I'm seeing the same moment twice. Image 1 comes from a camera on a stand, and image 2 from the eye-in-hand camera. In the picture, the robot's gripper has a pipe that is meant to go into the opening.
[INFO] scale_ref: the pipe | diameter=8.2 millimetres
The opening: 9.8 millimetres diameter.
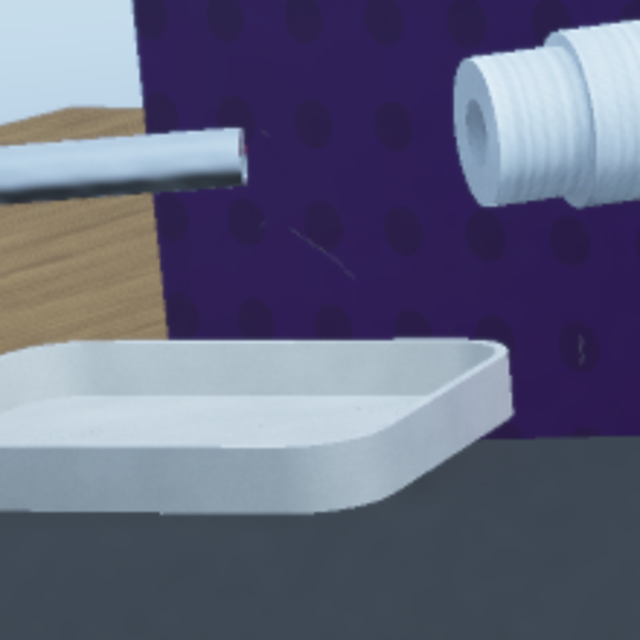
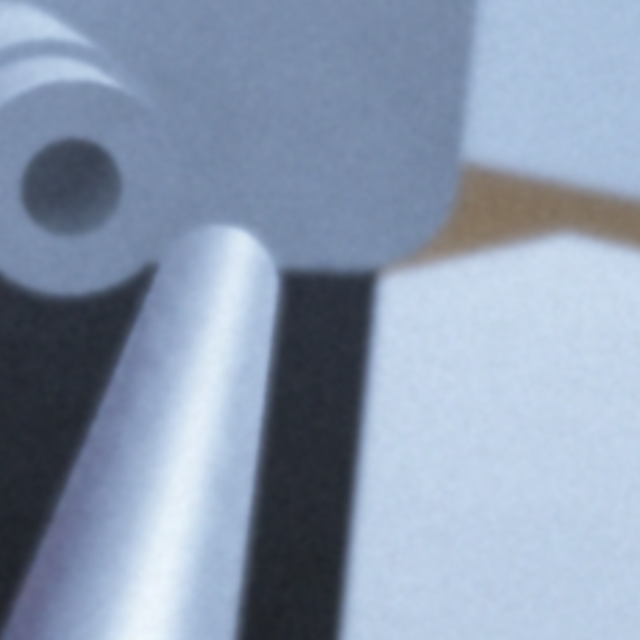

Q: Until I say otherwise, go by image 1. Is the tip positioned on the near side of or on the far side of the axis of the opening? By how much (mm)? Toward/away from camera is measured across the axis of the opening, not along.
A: Near side, 3.3 mm
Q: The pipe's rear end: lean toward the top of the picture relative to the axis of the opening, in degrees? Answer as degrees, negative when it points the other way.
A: 3
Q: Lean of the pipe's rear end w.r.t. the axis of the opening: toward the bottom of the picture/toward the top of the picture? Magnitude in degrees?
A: Up, 3 degrees
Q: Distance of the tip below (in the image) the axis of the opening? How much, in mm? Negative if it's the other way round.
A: -1.4
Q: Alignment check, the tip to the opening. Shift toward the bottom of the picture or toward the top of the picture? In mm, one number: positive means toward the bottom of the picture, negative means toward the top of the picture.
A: 1.4
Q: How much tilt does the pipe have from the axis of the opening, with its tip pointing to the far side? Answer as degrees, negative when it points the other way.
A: -21
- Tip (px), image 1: (242, 156)
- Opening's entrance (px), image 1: (476, 132)
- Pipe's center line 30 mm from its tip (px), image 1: (32, 173)
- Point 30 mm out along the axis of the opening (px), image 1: (275, 161)
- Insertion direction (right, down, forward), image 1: [0.96, -0.16, 0.24]
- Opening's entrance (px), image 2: (71, 188)
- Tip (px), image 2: (217, 281)
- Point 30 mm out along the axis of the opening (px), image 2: (153, 282)
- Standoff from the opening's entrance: 35.4 mm
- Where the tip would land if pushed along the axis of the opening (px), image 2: (104, 170)
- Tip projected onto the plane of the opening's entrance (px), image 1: (482, 122)
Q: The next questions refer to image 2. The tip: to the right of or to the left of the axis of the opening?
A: Right
